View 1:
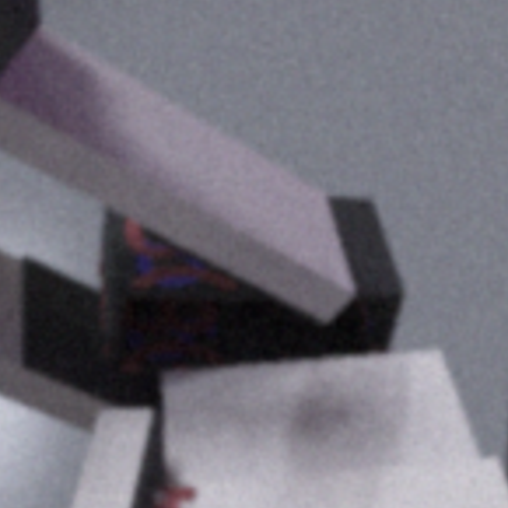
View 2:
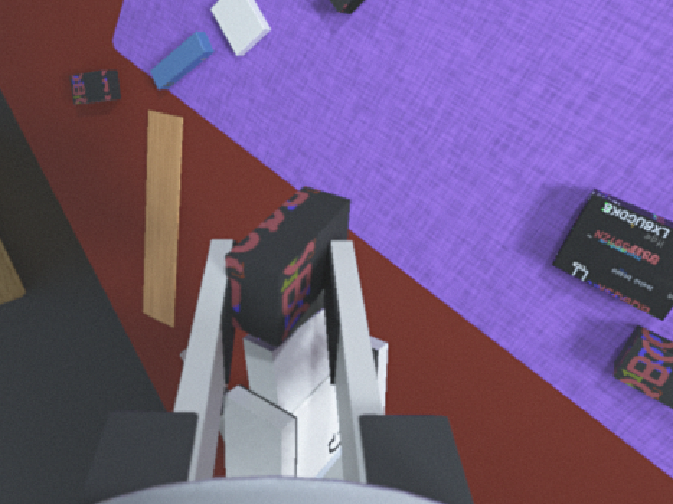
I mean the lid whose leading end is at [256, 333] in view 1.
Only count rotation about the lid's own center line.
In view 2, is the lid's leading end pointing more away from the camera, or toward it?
away
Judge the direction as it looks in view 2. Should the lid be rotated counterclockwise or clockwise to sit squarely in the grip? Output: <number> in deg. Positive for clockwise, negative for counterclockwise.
-30
